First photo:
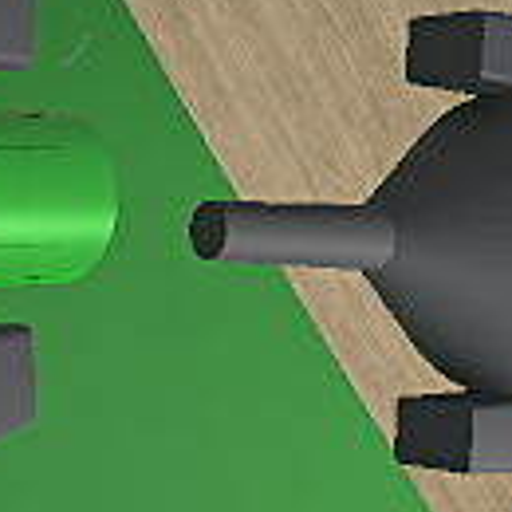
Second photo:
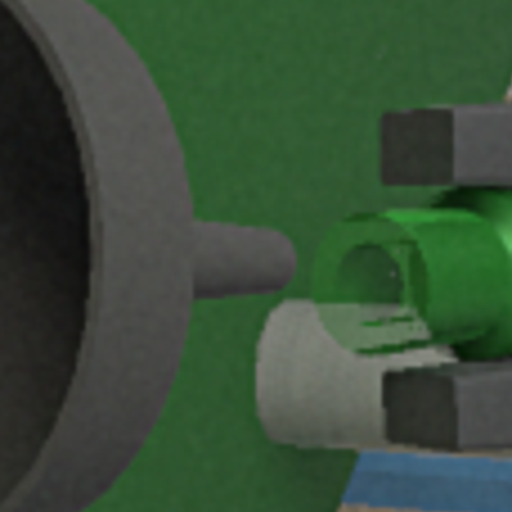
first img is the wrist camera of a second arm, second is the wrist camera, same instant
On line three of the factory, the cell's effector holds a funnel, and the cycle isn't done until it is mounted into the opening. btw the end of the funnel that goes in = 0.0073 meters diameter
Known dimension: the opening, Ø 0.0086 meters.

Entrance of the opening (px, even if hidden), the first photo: (56, 196)
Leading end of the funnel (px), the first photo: (208, 230)
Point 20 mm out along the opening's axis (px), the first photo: (202, 196)
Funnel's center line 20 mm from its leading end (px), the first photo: (349, 236)
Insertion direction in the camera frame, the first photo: [-0.45, 0.00, -0.89]
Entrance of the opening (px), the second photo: (368, 284)
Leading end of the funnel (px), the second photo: (268, 261)
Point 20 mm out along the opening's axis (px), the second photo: (249, 297)
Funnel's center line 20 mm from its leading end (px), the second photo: (155, 259)
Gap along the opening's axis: 19 mm
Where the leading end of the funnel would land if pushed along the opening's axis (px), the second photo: (380, 253)
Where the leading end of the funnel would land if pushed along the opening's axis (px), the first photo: (68, 234)
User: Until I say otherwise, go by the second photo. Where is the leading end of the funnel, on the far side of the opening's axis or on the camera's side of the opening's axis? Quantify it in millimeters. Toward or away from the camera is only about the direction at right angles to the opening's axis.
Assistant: 2 mm to the camera's side
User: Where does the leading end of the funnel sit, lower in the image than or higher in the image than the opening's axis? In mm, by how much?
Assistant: 3 mm higher
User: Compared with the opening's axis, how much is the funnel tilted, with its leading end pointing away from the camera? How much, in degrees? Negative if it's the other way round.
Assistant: 11
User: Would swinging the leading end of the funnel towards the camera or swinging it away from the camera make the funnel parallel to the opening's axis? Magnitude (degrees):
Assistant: 11° towards
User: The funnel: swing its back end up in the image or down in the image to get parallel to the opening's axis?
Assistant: Down
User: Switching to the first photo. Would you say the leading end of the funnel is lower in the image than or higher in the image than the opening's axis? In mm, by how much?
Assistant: 3 mm lower
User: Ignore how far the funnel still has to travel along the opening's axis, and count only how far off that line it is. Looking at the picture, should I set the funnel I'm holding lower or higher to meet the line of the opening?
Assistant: higher
